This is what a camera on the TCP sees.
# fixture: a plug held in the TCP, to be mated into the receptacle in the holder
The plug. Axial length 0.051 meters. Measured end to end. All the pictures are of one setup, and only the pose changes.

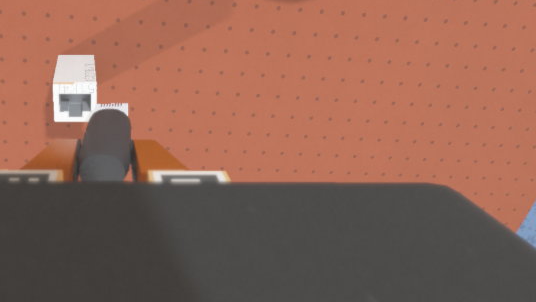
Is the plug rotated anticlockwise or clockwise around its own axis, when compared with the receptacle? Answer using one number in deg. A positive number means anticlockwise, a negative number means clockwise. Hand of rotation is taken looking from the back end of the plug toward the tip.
3

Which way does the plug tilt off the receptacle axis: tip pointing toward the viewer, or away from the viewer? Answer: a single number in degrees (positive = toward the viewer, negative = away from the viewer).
-4

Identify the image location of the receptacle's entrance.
(75,102)

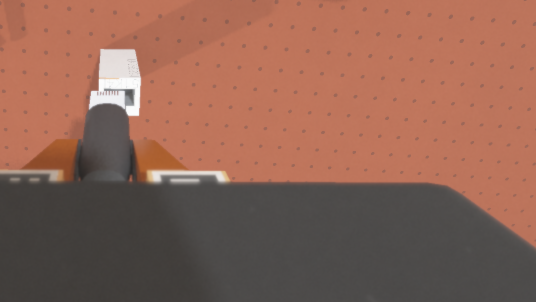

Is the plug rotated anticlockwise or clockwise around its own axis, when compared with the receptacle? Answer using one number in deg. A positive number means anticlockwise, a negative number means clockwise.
2

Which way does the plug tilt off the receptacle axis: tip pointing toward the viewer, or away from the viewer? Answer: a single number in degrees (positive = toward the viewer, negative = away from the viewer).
5

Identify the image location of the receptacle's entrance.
(119,97)

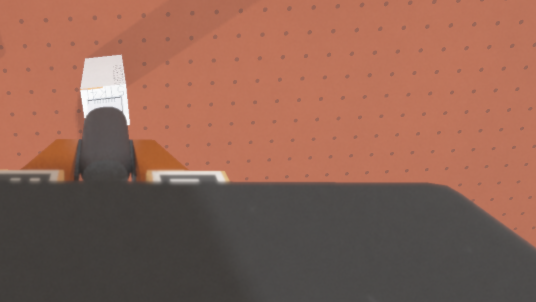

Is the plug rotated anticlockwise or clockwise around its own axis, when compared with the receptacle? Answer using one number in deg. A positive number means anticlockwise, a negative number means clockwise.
0

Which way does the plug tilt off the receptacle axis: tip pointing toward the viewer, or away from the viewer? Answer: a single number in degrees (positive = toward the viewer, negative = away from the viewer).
0

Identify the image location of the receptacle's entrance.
(105,107)

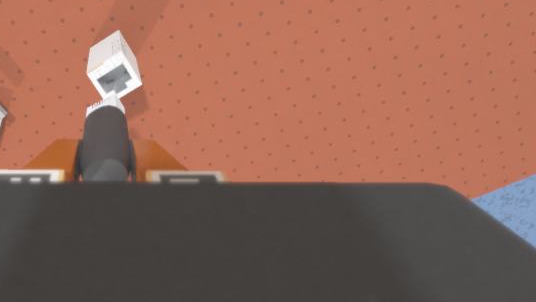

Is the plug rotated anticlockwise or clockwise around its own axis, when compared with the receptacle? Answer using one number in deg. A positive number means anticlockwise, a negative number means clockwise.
-2

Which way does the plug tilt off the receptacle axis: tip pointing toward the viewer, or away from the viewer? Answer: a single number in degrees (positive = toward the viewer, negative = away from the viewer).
0

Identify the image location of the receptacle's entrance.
(114,79)

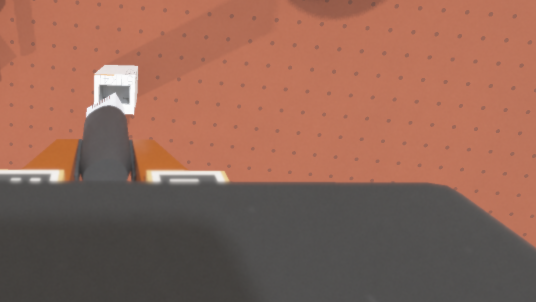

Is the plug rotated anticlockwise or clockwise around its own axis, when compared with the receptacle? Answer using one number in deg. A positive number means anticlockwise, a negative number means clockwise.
31

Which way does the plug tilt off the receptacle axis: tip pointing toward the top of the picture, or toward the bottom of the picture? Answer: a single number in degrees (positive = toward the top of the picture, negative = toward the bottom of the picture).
10

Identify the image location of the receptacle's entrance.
(114,94)

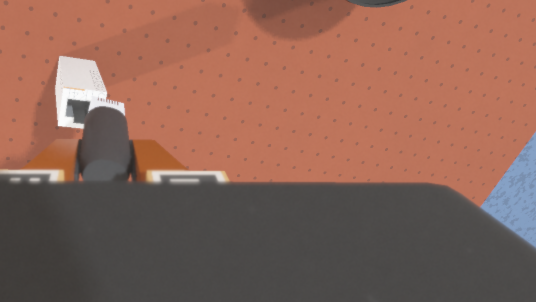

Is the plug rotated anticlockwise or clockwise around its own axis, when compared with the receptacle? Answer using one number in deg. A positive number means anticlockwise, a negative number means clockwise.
-4

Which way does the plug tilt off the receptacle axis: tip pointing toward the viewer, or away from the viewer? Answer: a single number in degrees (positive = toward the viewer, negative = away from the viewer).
-3

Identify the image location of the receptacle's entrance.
(82,109)

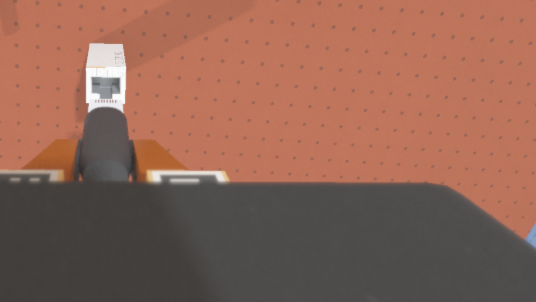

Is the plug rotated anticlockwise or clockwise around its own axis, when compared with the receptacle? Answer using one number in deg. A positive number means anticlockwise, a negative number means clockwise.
0

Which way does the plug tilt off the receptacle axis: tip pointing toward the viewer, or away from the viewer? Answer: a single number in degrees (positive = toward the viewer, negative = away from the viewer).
0

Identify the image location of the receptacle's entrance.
(105,85)

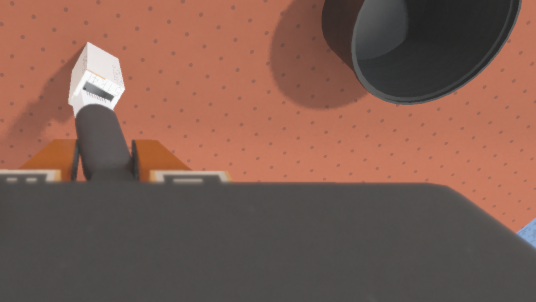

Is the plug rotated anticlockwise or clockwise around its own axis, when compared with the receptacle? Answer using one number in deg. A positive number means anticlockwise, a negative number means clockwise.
3

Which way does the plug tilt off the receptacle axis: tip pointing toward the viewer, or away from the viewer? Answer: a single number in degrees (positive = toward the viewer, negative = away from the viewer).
3

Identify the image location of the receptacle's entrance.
(96,96)
